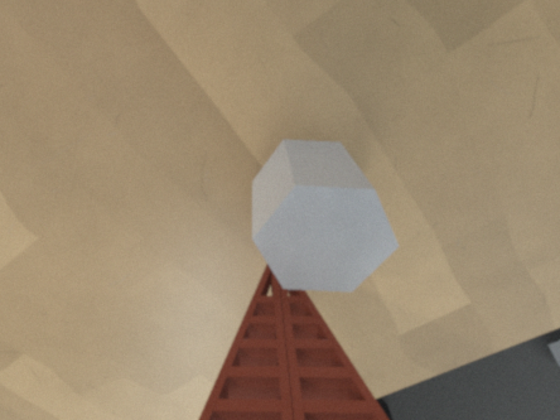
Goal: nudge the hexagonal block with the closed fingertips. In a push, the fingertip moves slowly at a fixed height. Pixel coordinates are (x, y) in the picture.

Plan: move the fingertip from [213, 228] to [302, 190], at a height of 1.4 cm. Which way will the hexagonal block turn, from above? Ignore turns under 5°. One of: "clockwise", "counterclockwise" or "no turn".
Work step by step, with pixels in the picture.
In the picture, it goes mostly right.
The center of mass is at [314, 208]. Projected to the push's height, it's at [312, 202].
The push's line passes above the center of mass.
Pushing right, above the center of mass, turns it clockwise.
Answer: clockwise
